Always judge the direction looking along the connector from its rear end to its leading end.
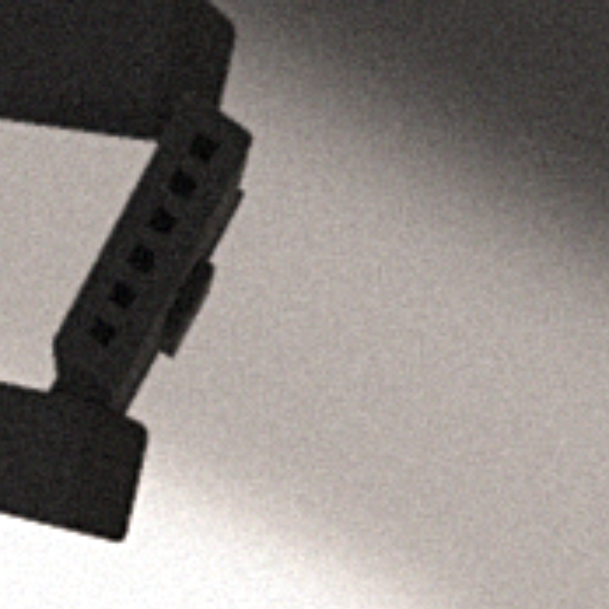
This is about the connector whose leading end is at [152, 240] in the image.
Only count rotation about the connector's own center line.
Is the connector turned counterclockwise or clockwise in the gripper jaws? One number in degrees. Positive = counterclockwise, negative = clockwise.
16

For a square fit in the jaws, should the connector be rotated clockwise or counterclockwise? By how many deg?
clockwise, 16°
